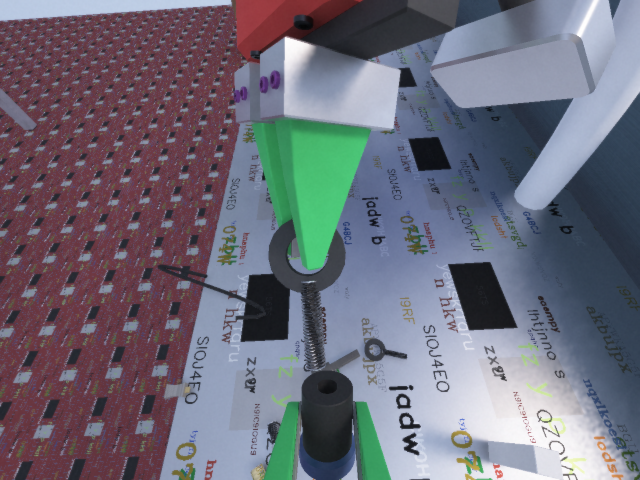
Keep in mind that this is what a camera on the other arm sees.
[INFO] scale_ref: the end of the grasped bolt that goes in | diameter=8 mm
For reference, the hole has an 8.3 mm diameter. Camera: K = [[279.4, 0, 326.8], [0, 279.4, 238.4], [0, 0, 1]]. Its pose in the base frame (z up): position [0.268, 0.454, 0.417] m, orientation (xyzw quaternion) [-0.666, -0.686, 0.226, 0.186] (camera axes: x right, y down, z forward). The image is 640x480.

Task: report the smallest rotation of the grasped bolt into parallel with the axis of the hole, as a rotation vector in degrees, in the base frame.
[-3, 8, -3]

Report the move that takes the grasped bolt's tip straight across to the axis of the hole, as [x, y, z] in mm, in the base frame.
[-2.0, 4.1, -2.0]

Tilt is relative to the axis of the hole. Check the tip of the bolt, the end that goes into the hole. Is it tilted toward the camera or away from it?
Toward the camera

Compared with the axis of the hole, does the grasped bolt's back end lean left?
Yes

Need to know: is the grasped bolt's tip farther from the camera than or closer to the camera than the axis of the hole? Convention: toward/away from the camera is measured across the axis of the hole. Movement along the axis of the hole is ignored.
Closer

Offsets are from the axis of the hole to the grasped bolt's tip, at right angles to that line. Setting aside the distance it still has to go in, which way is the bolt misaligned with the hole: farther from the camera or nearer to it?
Nearer

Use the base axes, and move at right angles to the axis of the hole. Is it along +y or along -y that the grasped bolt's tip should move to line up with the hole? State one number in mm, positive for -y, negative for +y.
-4

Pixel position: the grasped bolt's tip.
(316, 366)

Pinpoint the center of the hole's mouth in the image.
(327, 386)

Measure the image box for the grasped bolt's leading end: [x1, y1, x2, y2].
[306, 361, 325, 371]

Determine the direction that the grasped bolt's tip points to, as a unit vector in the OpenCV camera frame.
[0.07, 1.00, 0.04]

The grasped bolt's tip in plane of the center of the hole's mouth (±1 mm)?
No

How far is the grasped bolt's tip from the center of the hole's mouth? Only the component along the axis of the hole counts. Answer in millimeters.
11 mm

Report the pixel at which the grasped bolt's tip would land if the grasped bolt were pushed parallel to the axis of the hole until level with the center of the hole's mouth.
(316, 390)
